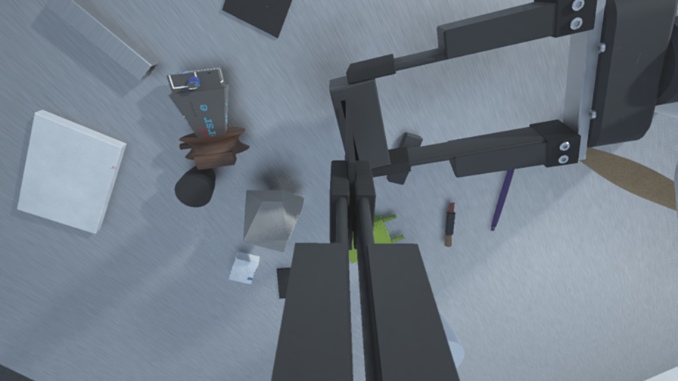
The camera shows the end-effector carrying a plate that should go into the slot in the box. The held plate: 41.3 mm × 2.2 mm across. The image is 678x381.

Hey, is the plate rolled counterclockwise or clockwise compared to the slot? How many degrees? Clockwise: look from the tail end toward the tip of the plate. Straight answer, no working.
clockwise, 14 deg

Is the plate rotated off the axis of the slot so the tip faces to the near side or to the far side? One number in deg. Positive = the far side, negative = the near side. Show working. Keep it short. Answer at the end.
If it were straight, the plate would be seen about 20° from end-on
It's seen about 22° from end-on
Its tail end leans 22 - 20 = 2° to the far side, so its tip points to the near side
Answer: -2

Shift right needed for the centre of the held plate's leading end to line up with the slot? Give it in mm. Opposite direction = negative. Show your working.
Tip at (347, 137), slot at (351, 135)
Gap along the axis ≈ 2.5 mm
Pushed straight in, it lands at (346, 136)
Its miss has a component of 4.3 px left
Scale that way ≈ 1.71 px/mm
Offset = 4.3 / 1.71 = 2.5 mm
Answer: 2.5

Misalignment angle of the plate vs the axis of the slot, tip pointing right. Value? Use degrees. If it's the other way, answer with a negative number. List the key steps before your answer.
Tip at (347, 137)
50 mm back along its center line: (349, 180)
If it were straight, that would be at (351, 176)
The difference has a component of 2.9 px left
At about 2.24 px/mm, that's 2.9 / 2.24 = 1.3 mm
Its tail end leans asin(1.3 / 50) = 1° that way, so its tip points right
Answer: 1

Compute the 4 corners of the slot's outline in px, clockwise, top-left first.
(340, 100), (345, 99), (360, 166), (356, 167)

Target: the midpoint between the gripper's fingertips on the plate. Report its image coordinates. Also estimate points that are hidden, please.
(349, 186)

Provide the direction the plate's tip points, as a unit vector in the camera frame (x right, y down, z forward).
[0.00, -0.52, 0.86]

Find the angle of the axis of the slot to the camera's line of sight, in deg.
20 deg
